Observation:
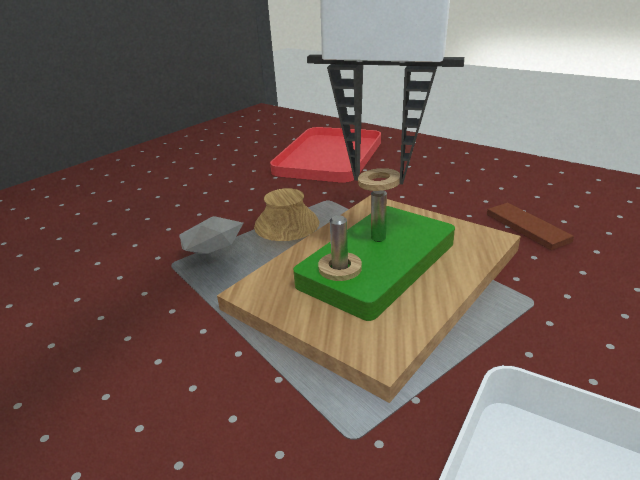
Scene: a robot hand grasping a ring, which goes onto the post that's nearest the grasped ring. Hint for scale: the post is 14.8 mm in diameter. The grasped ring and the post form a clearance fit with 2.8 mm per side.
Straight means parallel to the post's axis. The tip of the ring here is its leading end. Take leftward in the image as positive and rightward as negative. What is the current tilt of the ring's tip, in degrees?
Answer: -4°
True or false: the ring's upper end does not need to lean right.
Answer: false
